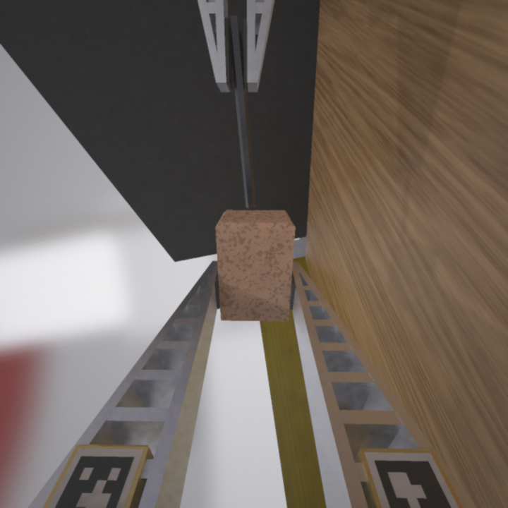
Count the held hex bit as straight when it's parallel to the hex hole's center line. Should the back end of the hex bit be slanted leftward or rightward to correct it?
It should be slanted rightward.

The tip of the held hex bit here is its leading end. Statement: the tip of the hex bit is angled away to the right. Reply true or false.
true

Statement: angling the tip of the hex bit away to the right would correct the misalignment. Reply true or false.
false
